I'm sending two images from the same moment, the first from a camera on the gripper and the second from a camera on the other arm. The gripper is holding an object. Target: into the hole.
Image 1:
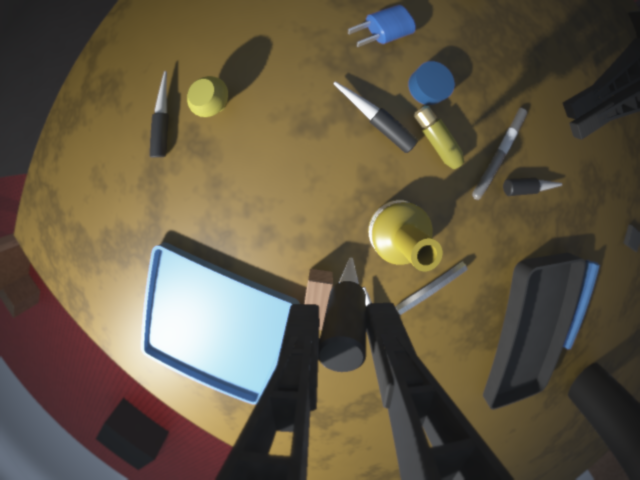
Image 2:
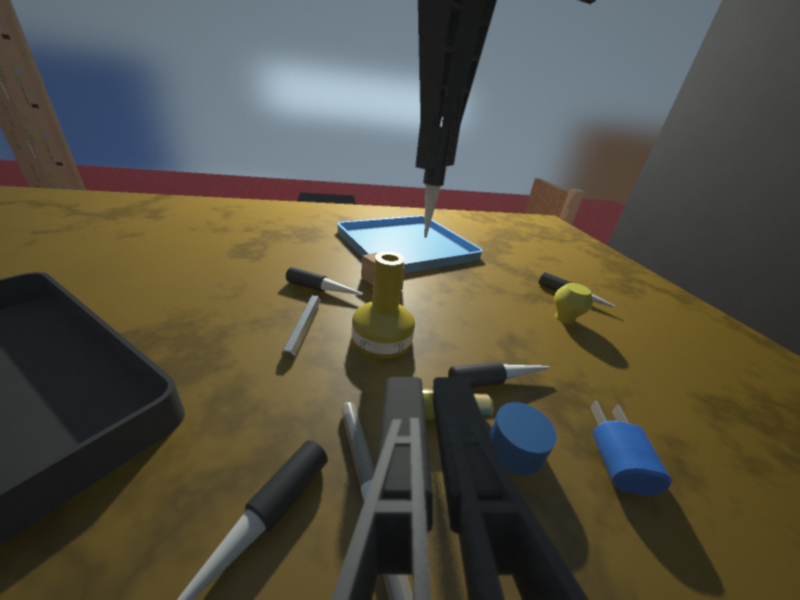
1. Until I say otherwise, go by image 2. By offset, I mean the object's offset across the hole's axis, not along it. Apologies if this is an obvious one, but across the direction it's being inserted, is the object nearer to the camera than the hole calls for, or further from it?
further
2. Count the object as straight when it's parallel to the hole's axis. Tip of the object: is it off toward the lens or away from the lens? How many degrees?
Toward the lens, 8°
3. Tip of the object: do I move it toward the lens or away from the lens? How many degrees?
Away from the lens, 8°
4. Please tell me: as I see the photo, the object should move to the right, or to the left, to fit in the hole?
To the left
